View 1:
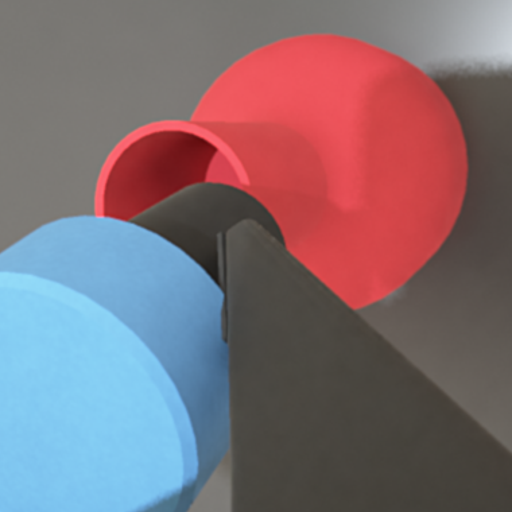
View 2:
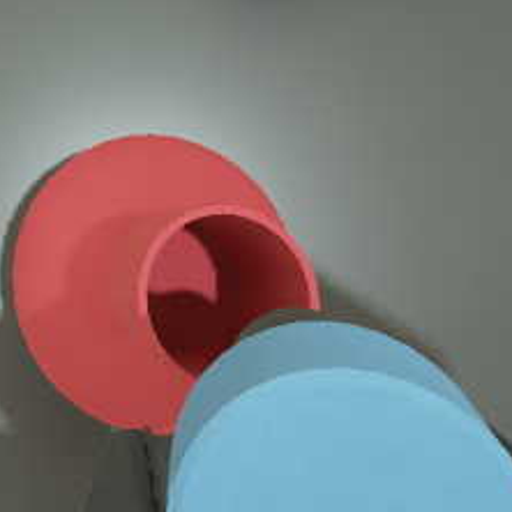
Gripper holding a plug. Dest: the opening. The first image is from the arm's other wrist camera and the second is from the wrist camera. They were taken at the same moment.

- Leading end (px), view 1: (219, 250)
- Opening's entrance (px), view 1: (171, 209)
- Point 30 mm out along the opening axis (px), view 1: (72, 231)
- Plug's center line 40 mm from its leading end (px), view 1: (68, 402)
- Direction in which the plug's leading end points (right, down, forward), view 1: [0.42, -0.44, 0.79]
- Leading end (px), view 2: (302, 384)
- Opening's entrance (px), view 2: (228, 298)
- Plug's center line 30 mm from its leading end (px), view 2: (333, 490)
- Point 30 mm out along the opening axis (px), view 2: (283, 314)
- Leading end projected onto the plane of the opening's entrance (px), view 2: (282, 374)
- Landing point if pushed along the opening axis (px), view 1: (242, 241)

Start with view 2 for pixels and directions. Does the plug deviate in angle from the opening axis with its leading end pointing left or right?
Right

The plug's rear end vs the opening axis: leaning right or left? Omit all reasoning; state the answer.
Left

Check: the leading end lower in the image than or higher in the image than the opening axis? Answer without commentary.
Lower

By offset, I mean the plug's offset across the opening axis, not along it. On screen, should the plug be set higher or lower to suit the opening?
higher

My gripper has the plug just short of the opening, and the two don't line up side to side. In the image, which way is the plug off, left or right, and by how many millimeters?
Right, 7.0 mm

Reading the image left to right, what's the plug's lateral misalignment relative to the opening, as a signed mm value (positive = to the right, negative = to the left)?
+7.0 mm

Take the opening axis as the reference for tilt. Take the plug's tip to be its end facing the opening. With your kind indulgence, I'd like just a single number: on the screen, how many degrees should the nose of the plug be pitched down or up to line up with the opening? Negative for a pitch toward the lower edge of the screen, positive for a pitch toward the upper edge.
-11.1°

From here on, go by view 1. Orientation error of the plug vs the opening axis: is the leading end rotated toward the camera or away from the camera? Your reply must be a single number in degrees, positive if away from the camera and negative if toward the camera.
-7.4
